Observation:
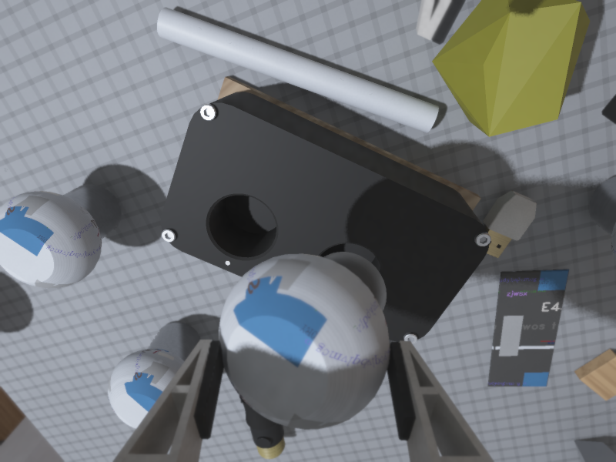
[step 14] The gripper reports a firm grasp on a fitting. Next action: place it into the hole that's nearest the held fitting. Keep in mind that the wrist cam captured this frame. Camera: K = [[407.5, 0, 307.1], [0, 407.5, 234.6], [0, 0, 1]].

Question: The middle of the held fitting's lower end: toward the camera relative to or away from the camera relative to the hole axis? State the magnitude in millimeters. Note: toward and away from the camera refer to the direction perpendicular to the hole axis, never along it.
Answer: toward, 11.6 mm
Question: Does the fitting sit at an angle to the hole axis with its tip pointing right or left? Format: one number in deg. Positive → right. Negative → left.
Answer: 17
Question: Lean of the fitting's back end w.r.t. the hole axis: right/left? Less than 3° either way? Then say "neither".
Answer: left
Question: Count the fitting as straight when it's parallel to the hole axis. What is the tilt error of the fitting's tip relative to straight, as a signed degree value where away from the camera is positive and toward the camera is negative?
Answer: +13°
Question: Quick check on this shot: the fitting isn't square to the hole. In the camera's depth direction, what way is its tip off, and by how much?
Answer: Away from the camera, 13°
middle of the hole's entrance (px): (347, 274)
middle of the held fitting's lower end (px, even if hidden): (348, 288)
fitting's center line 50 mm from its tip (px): (283, 360)
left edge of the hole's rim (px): (314, 273)
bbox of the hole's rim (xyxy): [314, 244, 381, 302]
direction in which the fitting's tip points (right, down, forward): [0.39, -0.21, 0.90]
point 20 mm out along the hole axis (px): (347, 302)
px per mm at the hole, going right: 2.4
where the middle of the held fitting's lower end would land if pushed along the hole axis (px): (348, 249)
